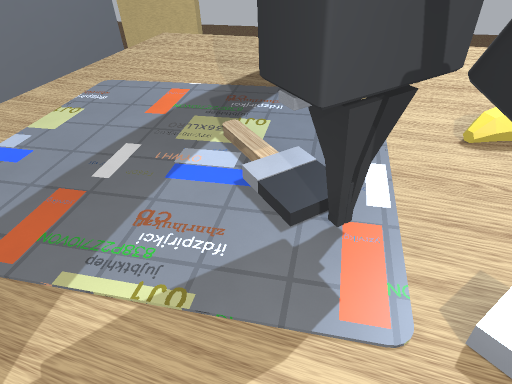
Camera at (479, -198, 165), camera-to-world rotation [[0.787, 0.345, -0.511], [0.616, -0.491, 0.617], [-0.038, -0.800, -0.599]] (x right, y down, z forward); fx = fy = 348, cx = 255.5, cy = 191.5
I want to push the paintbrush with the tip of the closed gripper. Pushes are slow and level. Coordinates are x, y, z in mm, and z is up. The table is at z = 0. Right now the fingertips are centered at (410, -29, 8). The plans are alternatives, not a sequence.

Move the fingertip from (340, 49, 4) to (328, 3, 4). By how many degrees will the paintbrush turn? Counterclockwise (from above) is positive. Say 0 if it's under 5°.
13

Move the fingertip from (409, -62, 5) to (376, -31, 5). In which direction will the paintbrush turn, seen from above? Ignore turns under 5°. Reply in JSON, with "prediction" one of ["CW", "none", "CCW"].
{"prediction": "none"}

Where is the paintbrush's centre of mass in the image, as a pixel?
(277, 166)

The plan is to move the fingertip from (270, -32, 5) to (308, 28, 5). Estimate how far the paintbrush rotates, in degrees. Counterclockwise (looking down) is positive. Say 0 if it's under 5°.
-21

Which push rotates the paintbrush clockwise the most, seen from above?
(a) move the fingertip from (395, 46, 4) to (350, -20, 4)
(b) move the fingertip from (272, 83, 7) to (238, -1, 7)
(a)

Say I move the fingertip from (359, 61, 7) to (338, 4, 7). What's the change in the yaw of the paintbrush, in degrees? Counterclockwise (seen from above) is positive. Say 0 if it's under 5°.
0

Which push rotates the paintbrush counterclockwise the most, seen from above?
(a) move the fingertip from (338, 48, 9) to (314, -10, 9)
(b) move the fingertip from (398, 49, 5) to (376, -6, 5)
(a)

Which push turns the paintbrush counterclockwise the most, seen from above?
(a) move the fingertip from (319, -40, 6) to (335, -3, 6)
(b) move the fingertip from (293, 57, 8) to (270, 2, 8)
(b)

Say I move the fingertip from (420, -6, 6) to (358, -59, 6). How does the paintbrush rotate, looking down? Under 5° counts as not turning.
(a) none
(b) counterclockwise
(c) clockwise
c

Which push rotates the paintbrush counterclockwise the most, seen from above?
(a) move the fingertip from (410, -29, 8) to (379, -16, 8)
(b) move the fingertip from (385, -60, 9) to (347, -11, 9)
(b)

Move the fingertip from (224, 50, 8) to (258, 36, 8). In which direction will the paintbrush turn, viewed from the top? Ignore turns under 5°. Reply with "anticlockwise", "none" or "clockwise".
none

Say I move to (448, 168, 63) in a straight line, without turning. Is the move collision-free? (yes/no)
yes

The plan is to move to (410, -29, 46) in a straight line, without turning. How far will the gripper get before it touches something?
All the way

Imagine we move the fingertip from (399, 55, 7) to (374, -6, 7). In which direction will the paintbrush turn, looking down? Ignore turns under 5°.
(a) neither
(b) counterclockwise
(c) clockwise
c
